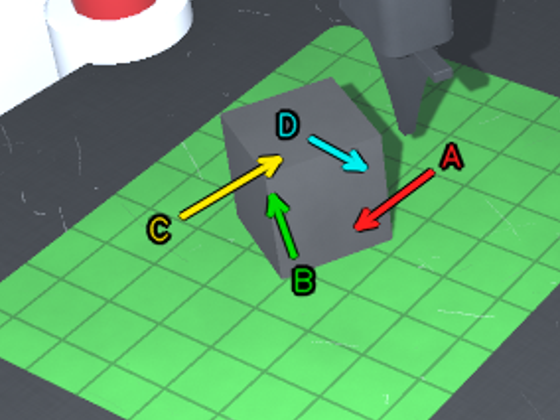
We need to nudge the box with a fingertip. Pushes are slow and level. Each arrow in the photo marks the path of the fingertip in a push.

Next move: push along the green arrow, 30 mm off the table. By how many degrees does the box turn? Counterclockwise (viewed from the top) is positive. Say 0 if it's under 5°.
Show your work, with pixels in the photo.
The push goes from (293, 255) to (272, 197).
In the photo, it goes mostly up.
The center of mass is at (306, 177). Projected to the push's height, it's at (307, 183).
The push's line passes left of the center of mass.
Pushing up, left of the center of mass, turns it clockwise.
Answer: -37
